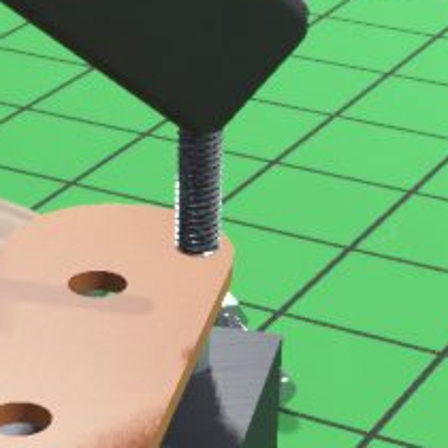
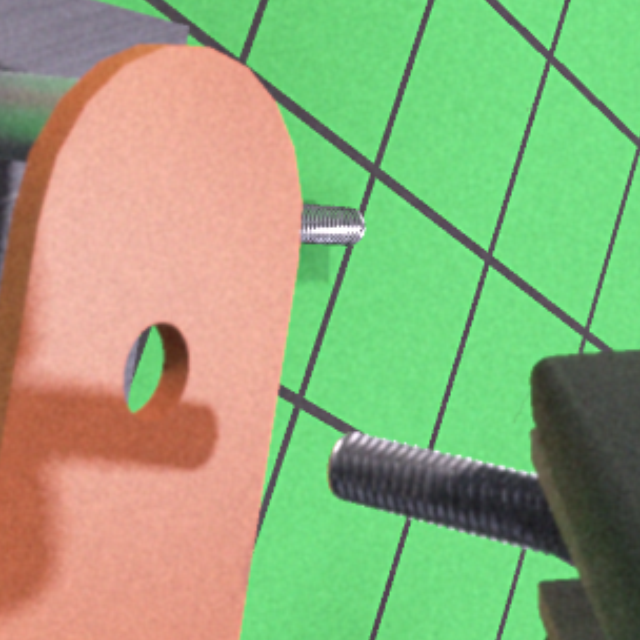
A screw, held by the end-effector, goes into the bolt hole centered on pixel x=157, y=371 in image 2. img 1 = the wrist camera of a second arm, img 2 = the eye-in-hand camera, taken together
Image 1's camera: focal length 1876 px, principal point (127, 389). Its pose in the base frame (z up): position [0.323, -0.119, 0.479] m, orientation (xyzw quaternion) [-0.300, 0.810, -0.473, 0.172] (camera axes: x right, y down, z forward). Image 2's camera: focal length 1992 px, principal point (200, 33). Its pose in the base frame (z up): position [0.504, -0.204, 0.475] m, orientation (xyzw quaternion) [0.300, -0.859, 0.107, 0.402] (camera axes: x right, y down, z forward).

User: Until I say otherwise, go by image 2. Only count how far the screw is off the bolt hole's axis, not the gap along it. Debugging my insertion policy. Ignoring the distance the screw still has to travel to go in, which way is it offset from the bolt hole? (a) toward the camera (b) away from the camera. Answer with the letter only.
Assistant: b

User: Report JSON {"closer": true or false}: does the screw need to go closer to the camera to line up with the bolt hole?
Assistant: {"closer": true}
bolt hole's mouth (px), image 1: (97, 283)
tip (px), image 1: (197, 248)
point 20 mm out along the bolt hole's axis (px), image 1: (96, 76)
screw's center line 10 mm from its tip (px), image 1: (200, 141)
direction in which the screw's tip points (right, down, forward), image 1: [0.00, 0.87, 0.49]
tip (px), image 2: (346, 465)
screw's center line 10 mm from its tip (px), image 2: (496, 502)
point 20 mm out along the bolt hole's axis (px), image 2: (460, 440)
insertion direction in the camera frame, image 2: [-0.75, -0.06, 0.65]
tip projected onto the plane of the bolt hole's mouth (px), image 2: (257, 443)
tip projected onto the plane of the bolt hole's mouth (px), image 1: (195, 314)

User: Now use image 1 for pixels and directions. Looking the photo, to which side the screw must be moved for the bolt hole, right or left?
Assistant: Left

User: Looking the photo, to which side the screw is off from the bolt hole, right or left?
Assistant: Right
